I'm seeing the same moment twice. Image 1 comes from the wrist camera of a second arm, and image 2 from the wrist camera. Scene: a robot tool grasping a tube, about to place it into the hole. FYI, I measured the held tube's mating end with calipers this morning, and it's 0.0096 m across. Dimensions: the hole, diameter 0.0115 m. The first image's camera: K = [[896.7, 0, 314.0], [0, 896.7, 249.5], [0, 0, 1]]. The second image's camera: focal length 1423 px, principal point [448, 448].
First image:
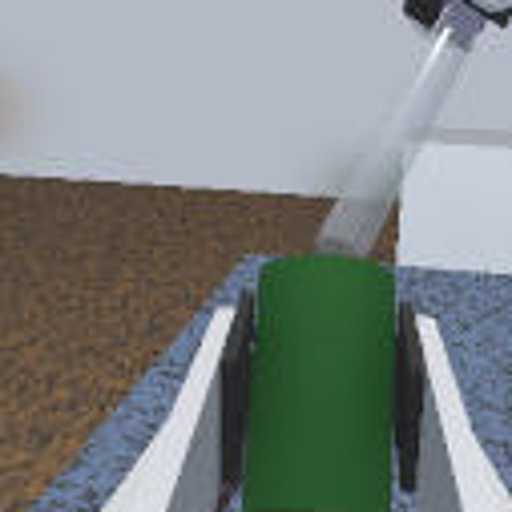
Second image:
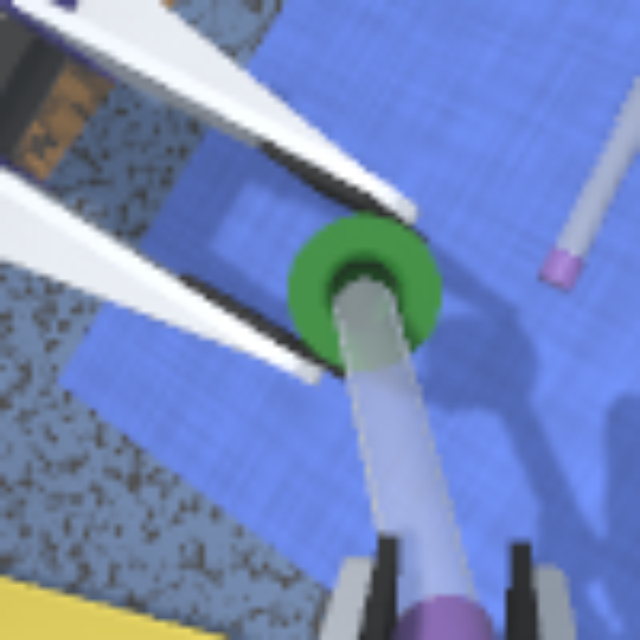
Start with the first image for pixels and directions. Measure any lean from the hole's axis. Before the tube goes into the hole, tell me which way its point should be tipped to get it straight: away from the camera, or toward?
Away
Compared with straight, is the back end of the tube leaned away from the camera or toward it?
Away from the camera
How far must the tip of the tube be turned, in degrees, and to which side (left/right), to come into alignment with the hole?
20 degrees, right
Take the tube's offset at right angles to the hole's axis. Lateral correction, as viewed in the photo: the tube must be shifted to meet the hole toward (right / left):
Left
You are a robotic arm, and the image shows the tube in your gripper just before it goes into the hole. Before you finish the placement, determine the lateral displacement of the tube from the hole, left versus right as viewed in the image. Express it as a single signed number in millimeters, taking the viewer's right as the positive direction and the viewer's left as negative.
+1.7 mm
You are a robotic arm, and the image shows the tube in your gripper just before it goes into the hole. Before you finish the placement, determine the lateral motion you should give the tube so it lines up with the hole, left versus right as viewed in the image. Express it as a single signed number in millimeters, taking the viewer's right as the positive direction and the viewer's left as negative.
-1.7 mm
